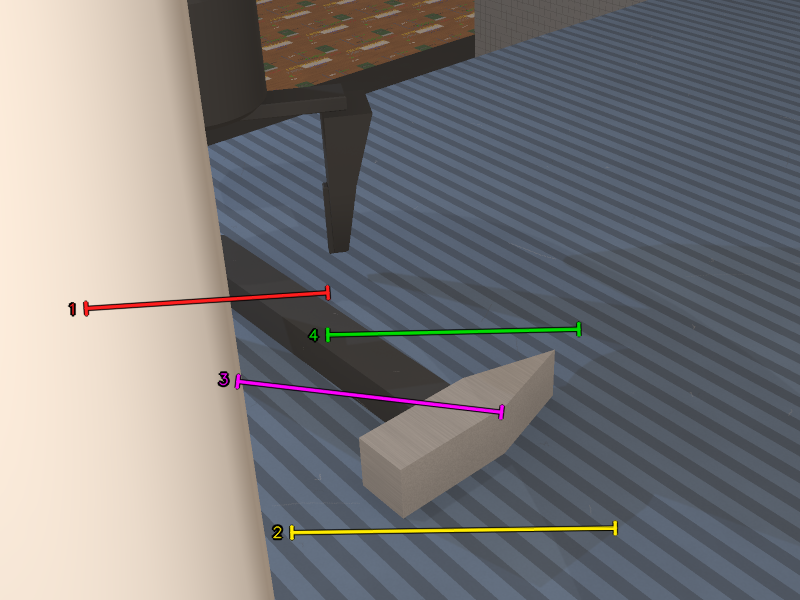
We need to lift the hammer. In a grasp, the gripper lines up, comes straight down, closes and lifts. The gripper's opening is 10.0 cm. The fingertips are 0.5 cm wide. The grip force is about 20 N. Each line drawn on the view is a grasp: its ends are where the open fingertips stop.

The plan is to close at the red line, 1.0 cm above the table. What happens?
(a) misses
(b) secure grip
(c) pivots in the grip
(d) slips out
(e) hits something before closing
c
